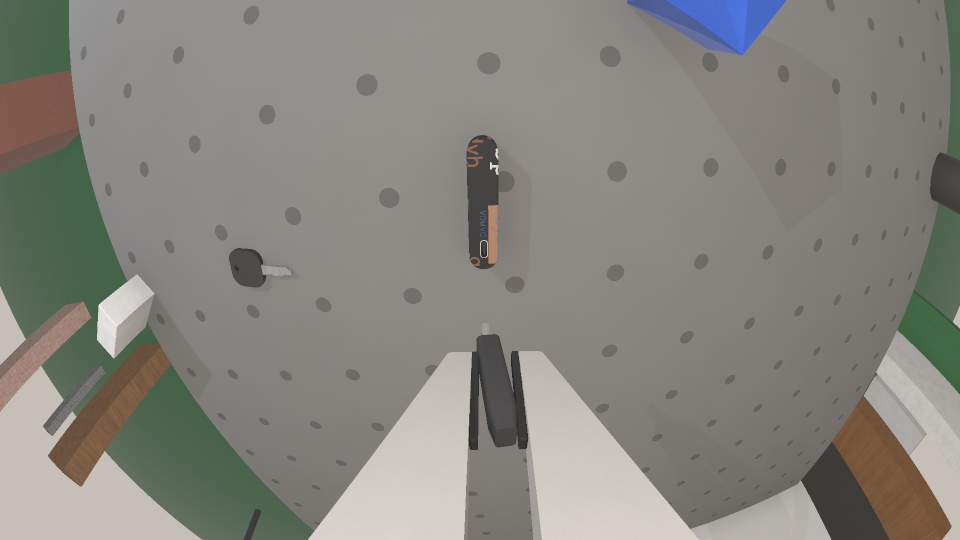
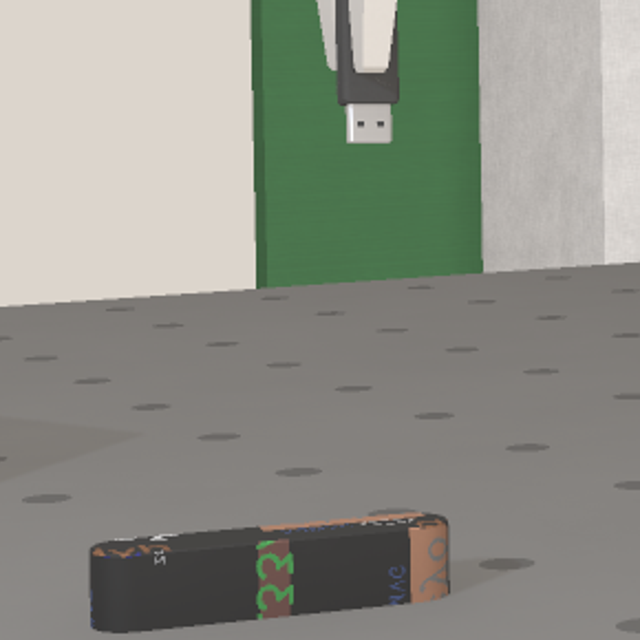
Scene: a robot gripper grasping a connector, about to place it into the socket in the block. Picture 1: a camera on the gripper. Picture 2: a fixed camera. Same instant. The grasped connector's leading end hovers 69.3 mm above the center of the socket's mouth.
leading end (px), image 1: [484, 332]
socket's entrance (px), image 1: [484, 249]
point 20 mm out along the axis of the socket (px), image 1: [484, 267]
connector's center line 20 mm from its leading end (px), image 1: [493, 377]
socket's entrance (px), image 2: [387, 522]
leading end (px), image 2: [369, 142]
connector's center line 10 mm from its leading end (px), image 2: [368, 87]
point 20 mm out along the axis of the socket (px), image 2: [385, 412]
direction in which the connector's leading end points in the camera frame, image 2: [0.03, 1.00, -0.09]
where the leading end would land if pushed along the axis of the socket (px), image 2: [377, 522]
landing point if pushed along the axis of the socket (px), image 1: [484, 245]

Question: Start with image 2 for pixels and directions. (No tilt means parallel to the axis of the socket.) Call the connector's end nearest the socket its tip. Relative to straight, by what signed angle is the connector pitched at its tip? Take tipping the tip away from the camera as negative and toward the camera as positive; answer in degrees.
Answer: +7°

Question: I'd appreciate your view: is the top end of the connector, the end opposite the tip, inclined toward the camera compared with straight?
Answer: No

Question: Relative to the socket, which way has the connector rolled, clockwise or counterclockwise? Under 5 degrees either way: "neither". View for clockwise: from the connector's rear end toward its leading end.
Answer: neither

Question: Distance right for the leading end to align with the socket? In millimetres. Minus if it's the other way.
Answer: 1.9

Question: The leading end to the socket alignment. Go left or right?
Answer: right
